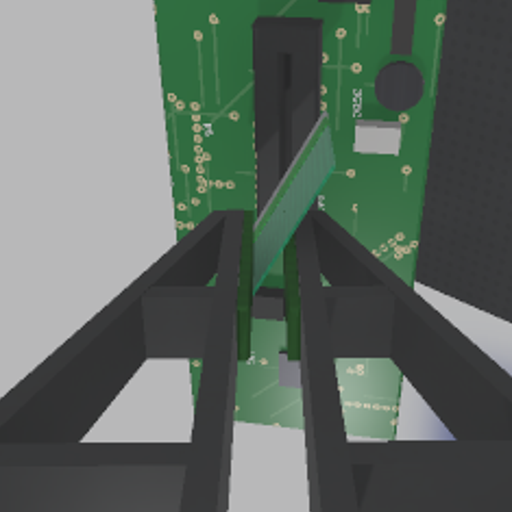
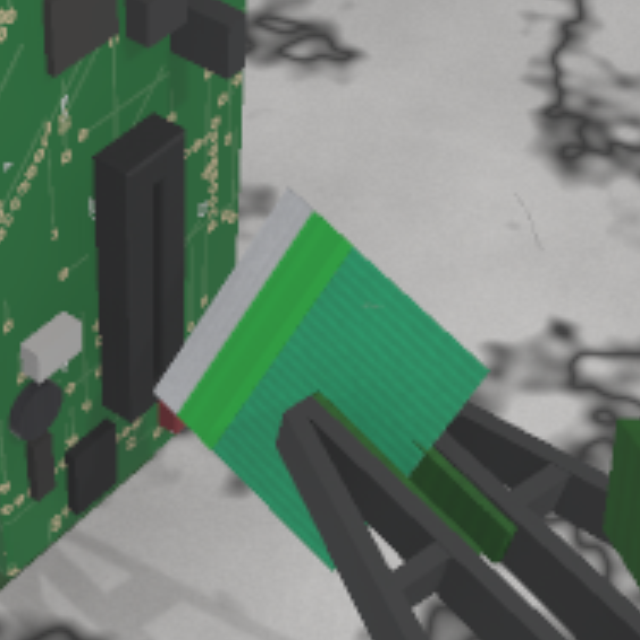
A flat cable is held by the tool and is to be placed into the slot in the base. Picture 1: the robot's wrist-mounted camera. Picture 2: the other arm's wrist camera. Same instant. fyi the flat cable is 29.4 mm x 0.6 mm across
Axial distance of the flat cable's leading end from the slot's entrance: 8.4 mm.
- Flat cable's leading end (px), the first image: [274, 194]
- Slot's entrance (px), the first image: [285, 148]
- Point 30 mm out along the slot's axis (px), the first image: [247, 252]
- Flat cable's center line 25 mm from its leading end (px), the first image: [266, 258]
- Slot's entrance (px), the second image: [159, 286]
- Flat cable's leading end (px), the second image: [219, 293]
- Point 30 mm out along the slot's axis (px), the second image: [373, 410]
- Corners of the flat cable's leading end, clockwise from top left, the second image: [283, 192], [286, 192], [158, 387], [155, 387]
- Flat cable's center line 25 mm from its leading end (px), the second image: [377, 445]
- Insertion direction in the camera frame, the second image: [-0.75, -0.49, 0.45]
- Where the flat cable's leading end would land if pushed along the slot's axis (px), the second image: [160, 260]
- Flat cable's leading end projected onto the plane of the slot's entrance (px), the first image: [283, 169]

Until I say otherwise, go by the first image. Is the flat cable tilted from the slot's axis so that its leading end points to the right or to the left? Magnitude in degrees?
Left, 4°

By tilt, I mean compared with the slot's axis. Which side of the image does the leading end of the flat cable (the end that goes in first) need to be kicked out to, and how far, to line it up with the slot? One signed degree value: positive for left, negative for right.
-4°

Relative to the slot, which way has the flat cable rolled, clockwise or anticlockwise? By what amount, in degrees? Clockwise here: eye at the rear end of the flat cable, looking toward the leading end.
Clockwise, 29°

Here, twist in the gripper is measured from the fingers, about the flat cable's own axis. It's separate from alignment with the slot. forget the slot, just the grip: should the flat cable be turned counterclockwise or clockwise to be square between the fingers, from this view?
counterclockwise

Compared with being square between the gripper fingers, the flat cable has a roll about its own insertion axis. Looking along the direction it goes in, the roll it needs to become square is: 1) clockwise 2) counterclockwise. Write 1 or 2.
2

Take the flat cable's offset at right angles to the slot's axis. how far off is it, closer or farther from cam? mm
farther, 3.7 mm

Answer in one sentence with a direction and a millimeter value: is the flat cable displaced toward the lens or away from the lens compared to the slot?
It is displaced 3.7 mm away from the lens.

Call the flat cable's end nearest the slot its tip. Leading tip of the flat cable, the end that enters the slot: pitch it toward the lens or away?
Toward the lens

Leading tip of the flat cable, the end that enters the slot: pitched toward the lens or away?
Away
